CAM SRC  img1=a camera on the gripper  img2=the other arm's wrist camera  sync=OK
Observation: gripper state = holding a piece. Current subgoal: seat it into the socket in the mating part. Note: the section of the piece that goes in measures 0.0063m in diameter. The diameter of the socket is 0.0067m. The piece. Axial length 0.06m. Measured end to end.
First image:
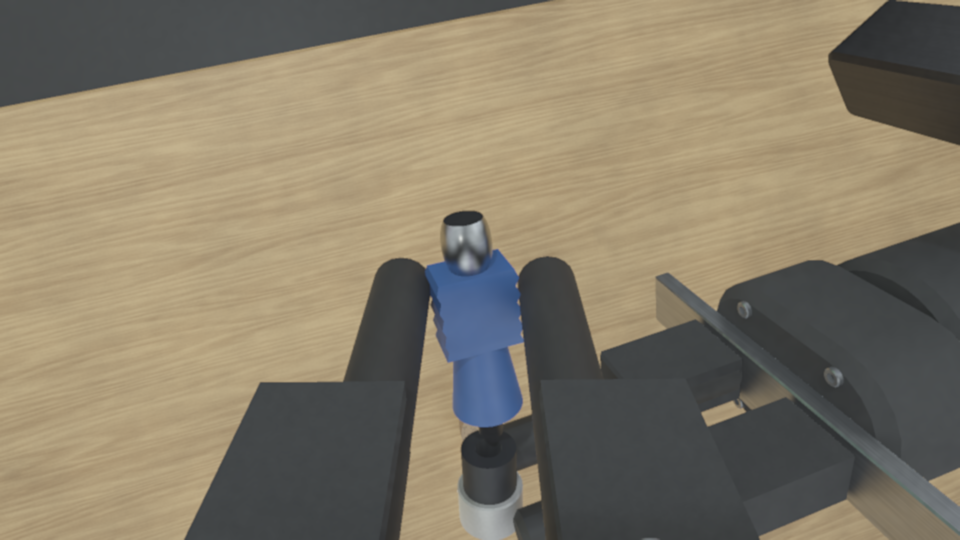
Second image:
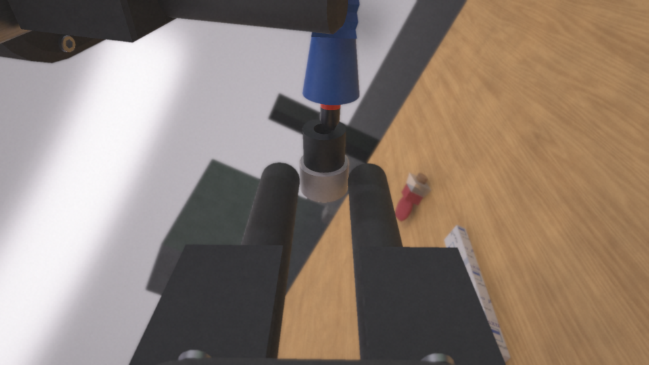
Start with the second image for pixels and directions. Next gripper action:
Tilt the piece's back end 4° towards the camera, pivoting on its tip. Shift the piece 1.7 mm left and 1.6 mm away from the camera. Then slide it straight in.
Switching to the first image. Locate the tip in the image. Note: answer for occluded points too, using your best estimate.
(492, 438)
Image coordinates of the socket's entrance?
(488, 447)
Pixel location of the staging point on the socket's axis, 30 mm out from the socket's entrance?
(484, 348)
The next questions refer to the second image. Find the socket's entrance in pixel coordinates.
(324, 128)
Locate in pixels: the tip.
(329, 128)
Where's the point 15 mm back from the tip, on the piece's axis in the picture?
(331, 81)
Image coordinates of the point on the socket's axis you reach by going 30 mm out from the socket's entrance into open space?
(324, 33)
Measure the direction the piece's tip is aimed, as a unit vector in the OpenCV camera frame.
[-0.04, 0.83, 0.55]
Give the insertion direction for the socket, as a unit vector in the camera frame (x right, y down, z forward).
[0.00, 0.79, 0.61]
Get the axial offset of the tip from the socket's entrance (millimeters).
1.2
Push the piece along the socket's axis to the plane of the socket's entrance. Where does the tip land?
(329, 131)
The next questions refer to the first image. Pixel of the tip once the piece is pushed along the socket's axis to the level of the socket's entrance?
(492, 441)
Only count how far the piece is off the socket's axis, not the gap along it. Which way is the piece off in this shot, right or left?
It's off to the right.
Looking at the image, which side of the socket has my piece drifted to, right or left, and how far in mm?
Right, 1.1 mm
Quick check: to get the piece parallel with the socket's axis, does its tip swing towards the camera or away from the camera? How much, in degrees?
1° away
